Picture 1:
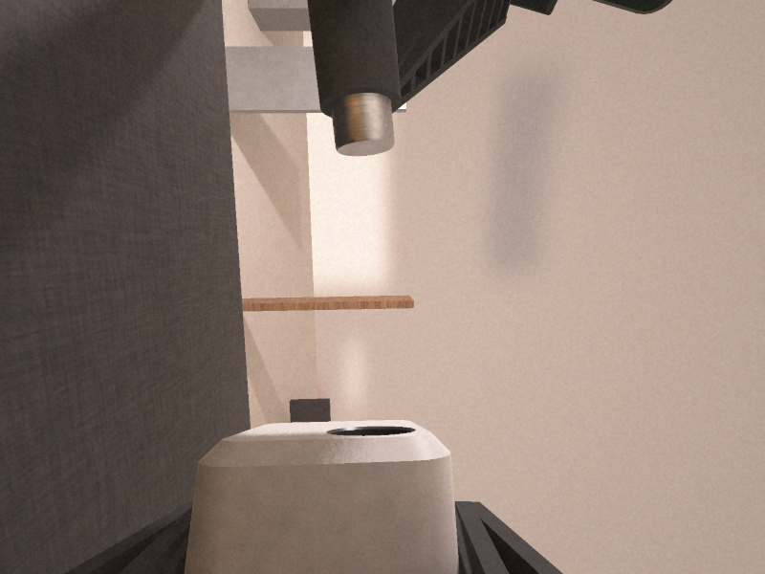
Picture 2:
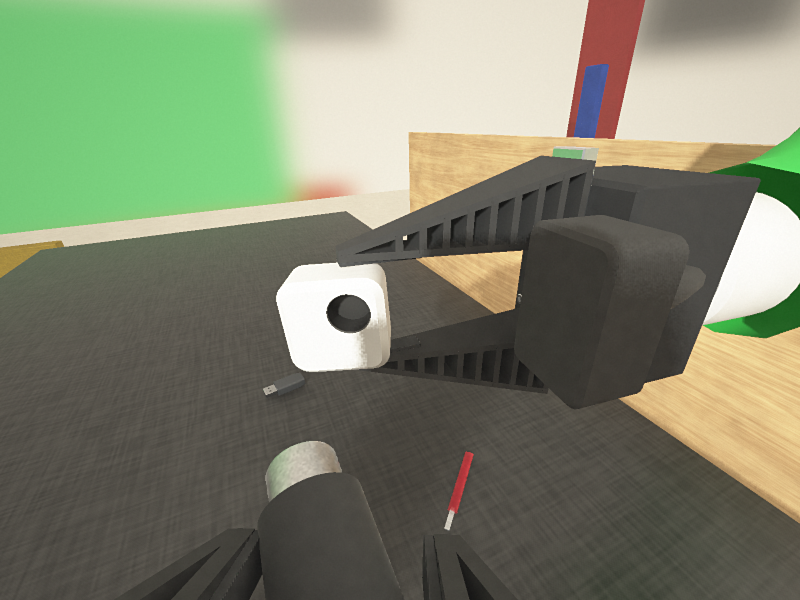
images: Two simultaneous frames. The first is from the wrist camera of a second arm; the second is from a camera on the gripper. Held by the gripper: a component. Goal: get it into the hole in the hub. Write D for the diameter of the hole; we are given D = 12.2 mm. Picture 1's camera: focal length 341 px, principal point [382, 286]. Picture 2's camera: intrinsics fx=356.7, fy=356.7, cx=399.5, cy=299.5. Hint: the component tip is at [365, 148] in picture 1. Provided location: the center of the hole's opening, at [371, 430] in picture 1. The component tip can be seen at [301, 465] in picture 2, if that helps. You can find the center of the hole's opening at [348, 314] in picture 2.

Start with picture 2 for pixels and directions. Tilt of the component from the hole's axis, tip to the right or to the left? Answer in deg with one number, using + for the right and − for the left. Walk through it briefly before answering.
Tip at [301, 465]
10 mm back along its center line: [316, 523]
If it were straight, that would be at [283, 527]
The difference has a component of 30.6 px to the right
At about 7.16 px/mm, that's 30.6 / 7.16 = 4.3 mm
Its rear end leans asin(4.3 / 10) = 25° that way, so its tip points to the left
Answer: -25
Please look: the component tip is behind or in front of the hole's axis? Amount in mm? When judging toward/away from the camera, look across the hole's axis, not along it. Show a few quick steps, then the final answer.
Picture 2: tip at [301, 465], hole at [348, 314]
Picture 1: tip at [365, 148], hole at [371, 430]
Let g be the gap along the axis, d the offset away from picture 2's camera, and s the offset to the right in picture 2
s ≈ -0.9 mm
In picture 2 it looks 25.8 mm out along the axis: 0.5 g + 0.87 d + 0.01 s = 25.8
In picture 1 it looks 49.7 mm out along the axis: 1.0 g + 0.03 d - 0.09 s = 49.7
Solving: g = 49.6 mm, d = 1.2 mm
Answer: 1.2 mm behind
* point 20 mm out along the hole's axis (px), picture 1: [370, 297]
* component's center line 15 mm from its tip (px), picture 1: [356, 64]
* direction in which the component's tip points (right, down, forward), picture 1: [0.10, 0.99, 0.14]
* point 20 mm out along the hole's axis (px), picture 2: [337, 355]
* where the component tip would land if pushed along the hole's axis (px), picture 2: [344, 316]
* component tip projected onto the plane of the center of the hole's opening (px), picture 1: [367, 429]
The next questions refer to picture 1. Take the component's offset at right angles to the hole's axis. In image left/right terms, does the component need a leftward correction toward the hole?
No
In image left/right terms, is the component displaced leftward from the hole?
Yes
